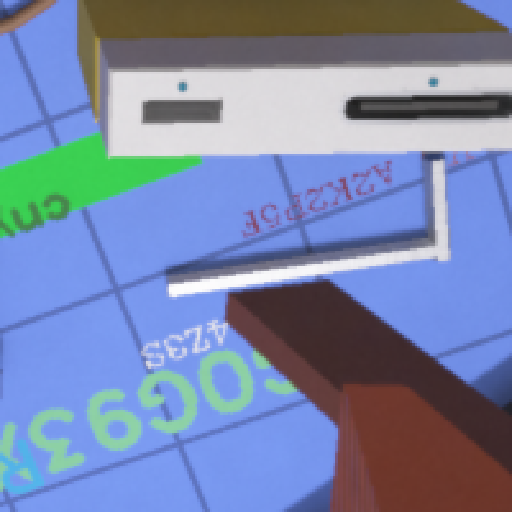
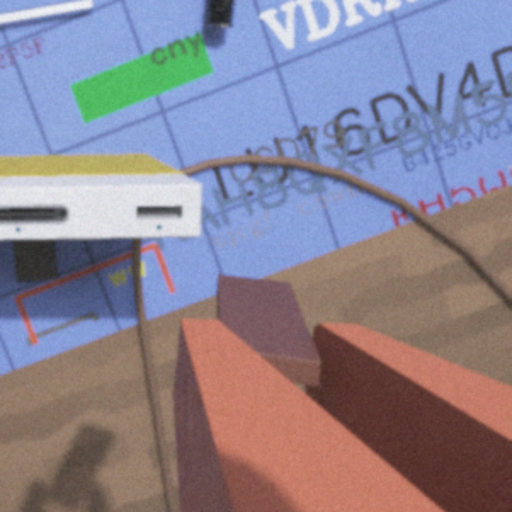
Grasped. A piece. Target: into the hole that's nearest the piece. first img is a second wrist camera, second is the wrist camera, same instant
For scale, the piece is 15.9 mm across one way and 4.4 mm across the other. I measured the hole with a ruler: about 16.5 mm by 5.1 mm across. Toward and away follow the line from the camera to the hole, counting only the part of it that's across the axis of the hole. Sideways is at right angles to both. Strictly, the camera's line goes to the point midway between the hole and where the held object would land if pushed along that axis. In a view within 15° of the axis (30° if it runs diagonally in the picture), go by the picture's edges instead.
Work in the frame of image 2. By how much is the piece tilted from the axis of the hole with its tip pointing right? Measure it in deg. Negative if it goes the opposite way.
18
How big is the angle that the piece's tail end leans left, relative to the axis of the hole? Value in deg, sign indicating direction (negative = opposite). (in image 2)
18
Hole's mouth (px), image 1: (181, 111)
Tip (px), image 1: (276, 299)
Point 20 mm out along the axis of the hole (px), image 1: (197, 143)
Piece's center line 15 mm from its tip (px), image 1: (339, 351)
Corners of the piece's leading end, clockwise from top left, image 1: (226, 291), (328, 278), (324, 306), (223, 320)
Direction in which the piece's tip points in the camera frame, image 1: [-0.30, -0.31, 0.90]
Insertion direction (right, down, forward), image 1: [0.01, -0.31, 0.95]
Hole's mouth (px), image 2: (159, 212)
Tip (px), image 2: (252, 286)
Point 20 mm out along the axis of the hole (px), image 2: (175, 225)
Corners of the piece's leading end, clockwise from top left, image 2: (217, 273), (289, 282), (287, 300), (216, 291)
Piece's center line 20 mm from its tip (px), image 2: (257, 313)
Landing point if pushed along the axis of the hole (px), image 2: (159, 211)
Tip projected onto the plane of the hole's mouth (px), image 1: (181, 112)
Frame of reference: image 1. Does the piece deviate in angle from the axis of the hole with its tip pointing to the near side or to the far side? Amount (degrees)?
10° to the near side
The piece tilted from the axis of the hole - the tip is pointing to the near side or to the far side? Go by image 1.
Near side
